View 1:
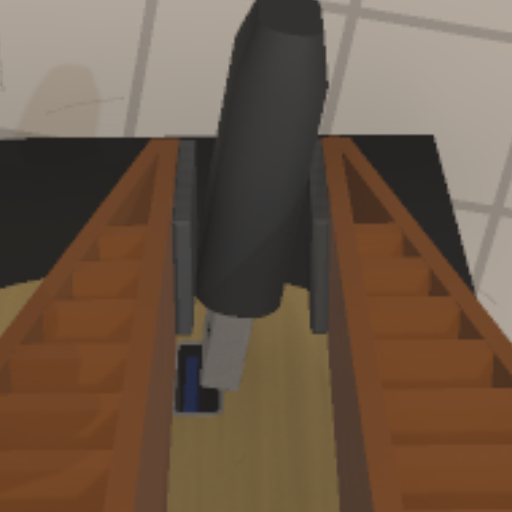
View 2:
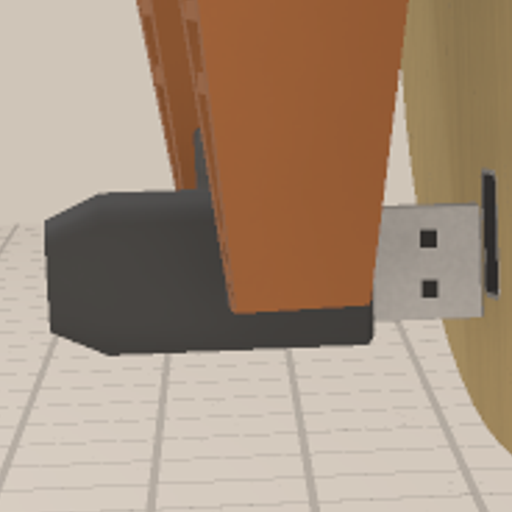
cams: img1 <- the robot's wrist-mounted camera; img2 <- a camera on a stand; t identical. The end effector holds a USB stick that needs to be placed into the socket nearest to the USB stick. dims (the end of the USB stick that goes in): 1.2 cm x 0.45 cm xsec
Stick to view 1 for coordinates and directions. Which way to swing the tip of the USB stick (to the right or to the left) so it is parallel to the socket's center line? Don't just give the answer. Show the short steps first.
Tip at (220, 358)
30 mm back along its center line: (263, 143)
If it were straight, that would be at (215, 139)
The difference has a component of 47.7 px to the right
At about 8.88 px/mm, that's 47.7 / 8.88 = 5.4 mm
Its back end leans asin(5.4 / 30) = 10° that way, so its tip points to the left
Final answer: Right
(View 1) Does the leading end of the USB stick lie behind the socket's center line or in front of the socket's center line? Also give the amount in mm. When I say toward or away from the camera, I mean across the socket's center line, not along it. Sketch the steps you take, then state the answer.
View 1: tip at (220, 358), socket at (198, 377)
View 2: tip at (480, 259), socket at (490, 234)
Let g be the gap along the axis, d the offset away from view 1's camera, and s the offset to the right in view 1
s ≈ 2.7 mm
In view 1 it looks 2.1 mm out along the axis: 0.78 g + 0.62 d - 0.01 s = 2.1
In view 2 it looks 2.6 mm across the axis (down is positive): 1.0 d - 0.05 s = 2.6
Solving: g = 0.6 mm, d = 2.7 mm
Final answer: Behind, 2.7 mm
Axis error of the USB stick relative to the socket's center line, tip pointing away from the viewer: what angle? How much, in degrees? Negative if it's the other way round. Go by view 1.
1
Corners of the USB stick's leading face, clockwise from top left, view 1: (203, 325), (238, 330), (238, 393), (200, 388)
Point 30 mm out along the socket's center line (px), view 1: (192, 157)
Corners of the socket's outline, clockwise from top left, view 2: (482, 172), (495, 175), (499, 295), (486, 291)
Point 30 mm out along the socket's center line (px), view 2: (215, 250)
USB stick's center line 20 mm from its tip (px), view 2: (295, 267)
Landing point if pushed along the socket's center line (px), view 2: (485, 259)
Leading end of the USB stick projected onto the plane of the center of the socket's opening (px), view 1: (220, 361)
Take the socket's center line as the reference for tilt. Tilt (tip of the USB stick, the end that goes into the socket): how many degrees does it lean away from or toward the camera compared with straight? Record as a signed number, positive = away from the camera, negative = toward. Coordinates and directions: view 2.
-10°
